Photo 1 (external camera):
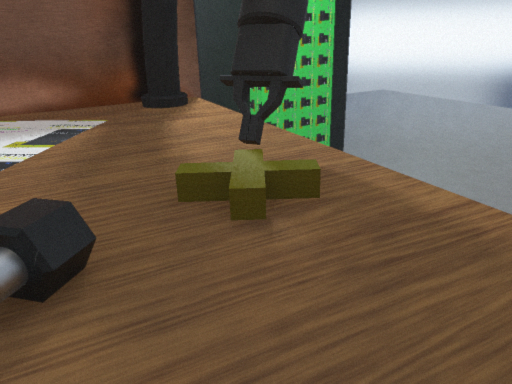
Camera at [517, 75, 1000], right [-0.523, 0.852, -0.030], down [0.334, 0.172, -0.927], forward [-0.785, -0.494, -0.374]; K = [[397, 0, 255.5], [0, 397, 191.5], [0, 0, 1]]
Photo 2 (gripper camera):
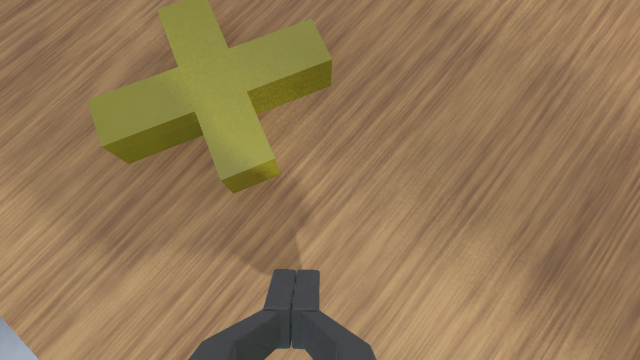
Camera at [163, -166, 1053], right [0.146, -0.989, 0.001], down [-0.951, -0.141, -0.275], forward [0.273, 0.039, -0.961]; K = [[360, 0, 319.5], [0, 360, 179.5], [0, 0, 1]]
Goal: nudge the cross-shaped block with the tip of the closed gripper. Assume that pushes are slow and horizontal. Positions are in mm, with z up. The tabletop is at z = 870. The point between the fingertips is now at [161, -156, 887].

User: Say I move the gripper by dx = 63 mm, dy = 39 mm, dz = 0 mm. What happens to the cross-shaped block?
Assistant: It slides along with almost no turn.

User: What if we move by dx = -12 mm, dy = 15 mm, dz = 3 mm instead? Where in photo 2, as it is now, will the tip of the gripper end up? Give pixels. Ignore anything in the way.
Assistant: [255, 310]

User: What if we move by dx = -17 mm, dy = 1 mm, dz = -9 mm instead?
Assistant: [290, 325]

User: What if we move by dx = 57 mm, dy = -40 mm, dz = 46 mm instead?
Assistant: [426, 140]

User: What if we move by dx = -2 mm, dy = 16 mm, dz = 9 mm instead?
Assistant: [256, 285]

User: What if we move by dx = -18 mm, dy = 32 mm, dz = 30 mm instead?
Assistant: [190, 327]
